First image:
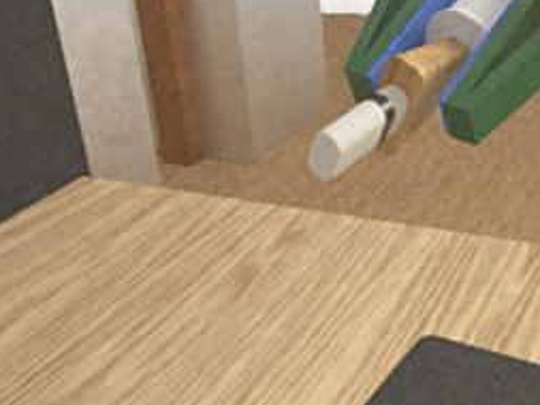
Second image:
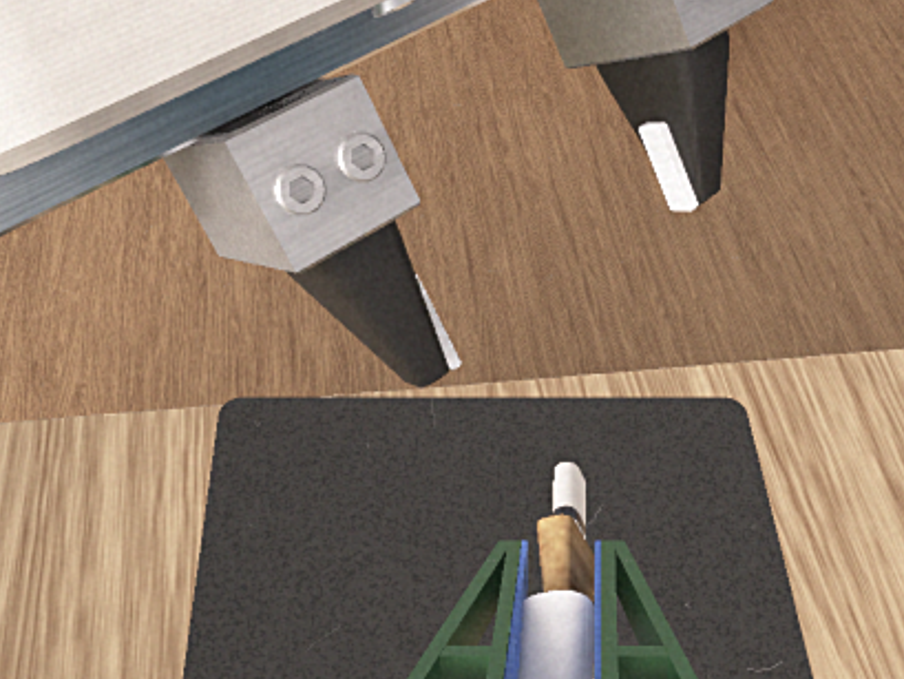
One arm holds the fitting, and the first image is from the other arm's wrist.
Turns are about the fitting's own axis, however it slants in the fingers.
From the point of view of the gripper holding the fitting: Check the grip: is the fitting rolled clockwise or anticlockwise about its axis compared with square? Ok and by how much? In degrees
19° anticlockwise
